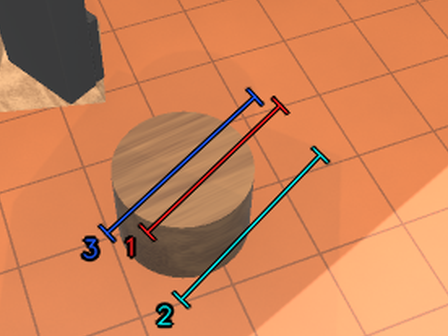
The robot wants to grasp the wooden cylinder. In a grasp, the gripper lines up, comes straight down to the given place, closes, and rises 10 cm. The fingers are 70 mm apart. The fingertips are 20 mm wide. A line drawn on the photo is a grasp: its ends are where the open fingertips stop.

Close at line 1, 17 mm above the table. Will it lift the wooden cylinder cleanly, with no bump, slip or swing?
No.
